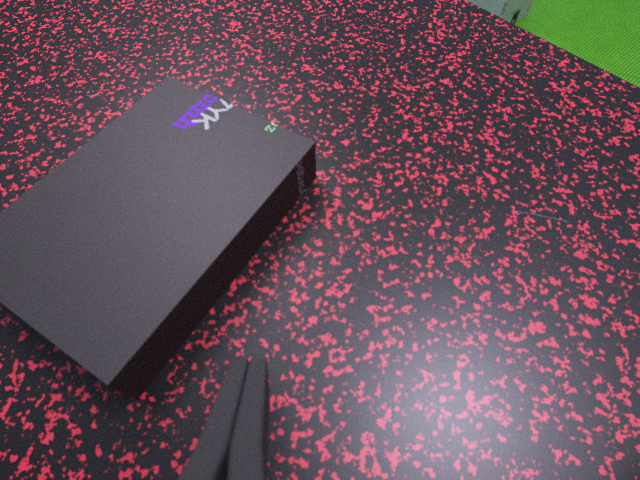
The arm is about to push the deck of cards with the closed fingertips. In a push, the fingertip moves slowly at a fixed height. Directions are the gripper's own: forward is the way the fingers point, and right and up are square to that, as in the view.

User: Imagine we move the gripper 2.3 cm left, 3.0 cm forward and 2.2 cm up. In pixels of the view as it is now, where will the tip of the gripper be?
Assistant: (181, 252)

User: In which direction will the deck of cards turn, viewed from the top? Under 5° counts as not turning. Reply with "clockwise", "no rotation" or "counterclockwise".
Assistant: no rotation
